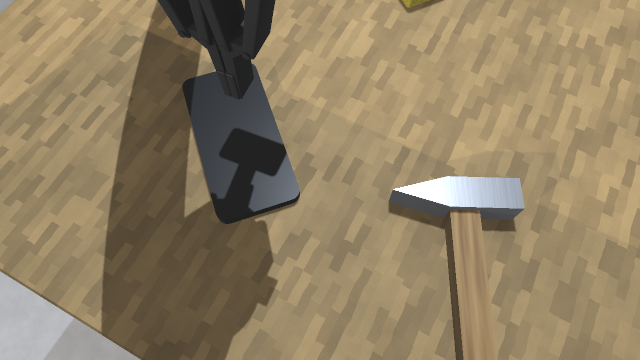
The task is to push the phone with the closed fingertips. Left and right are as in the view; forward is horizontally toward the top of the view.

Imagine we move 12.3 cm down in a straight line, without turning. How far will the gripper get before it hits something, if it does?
About 10.3 cm
